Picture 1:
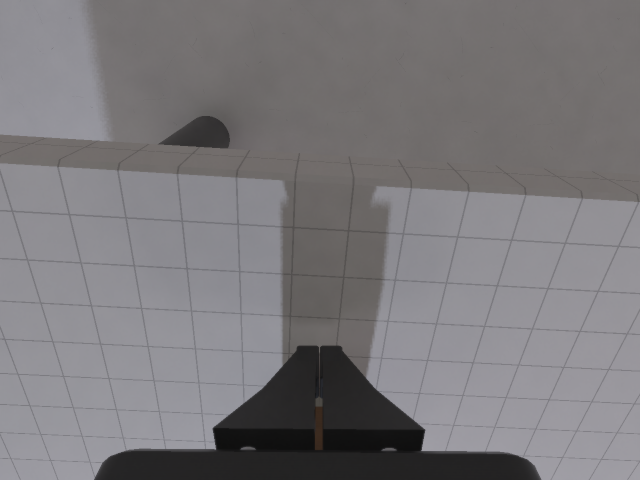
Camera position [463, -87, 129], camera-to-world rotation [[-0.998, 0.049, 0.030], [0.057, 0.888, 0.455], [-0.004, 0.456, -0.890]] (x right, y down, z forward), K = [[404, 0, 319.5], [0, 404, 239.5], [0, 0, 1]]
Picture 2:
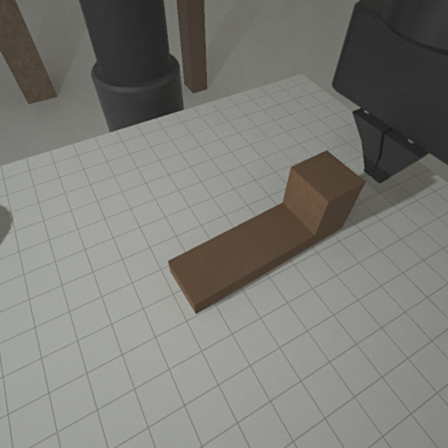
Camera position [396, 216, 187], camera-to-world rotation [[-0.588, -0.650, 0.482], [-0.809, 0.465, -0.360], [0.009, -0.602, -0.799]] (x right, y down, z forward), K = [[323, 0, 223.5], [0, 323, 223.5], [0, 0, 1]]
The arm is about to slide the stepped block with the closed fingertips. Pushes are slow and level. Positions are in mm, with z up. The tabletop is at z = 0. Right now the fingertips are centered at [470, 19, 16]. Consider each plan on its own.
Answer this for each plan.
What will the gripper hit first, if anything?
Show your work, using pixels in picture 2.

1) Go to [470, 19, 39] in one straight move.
Path of the gripper's tip: [375, 174] to [388, 150]
Height above the table: 16 mm to 39 mm
Nothing is in the way.
Answer: Nothing

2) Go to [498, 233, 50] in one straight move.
Path of the gripper's tip: [375, 174] to [66, 274]
Height above the table: 16 mm to 50 mm
After 36 mm, a finger hits the stepped block at [341, 162].
Answer: The stepped block
